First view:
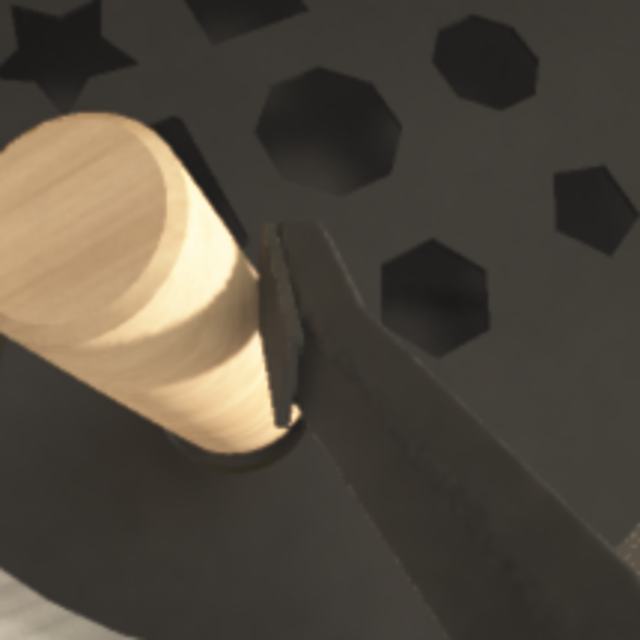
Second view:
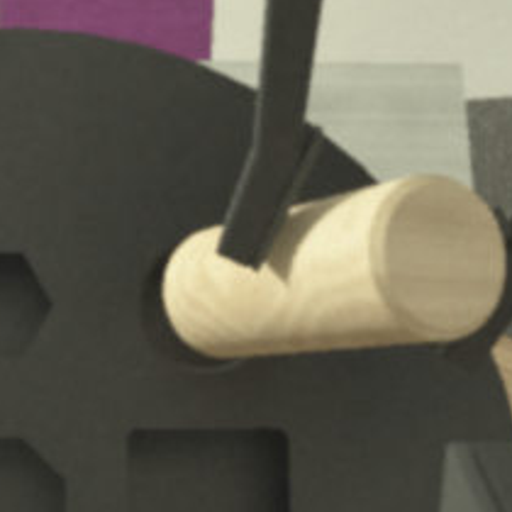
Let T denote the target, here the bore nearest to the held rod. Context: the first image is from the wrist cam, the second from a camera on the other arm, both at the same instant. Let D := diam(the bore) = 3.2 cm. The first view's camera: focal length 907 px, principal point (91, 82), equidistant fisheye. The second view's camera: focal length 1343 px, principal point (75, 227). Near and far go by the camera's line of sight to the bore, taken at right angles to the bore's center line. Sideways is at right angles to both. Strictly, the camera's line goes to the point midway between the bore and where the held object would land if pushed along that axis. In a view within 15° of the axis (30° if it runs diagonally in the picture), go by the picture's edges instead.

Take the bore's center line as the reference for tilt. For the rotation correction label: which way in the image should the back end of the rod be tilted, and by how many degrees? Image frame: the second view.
Left, 20°
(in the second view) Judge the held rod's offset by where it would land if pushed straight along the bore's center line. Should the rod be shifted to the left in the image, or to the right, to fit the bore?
It should be shifted to the left.
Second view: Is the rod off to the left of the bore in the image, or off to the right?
It's off to the right.
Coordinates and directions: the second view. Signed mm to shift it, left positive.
1.5 mm
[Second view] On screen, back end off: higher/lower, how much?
Lower, 6°
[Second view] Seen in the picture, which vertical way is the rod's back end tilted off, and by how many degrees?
Down, 6°
